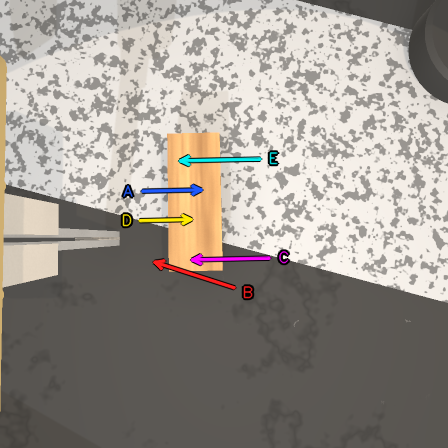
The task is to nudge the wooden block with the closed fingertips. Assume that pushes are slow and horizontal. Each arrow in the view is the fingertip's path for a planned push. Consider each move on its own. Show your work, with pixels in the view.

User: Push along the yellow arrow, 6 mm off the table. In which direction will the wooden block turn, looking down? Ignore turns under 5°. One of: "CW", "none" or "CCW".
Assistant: Center of mass: [196, 203]
Path: [140, 220] to [190, 219]
Looking along the push, its line passes 11 mm right of the center of mass.
Pushing on the right turns it counterclockwise.
Answer: CCW

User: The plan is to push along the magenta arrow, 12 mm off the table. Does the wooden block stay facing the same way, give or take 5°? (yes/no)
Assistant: Center of mass: [196, 203]
Path: [269, 258] to [192, 259]
Looking along the push, its line passes 41 mm left of the center of mass.
Pushing on the left turns it clockwise.
Answer: no

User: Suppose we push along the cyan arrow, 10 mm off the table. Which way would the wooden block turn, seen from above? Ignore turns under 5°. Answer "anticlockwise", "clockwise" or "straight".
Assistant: Center of mass: [196, 203]
Path: [259, 159] to [180, 160]
Looking along the push, its line passes 33 mm right of the center of mass.
Pushing on the right turns it counterclockwise.
Answer: anticlockwise
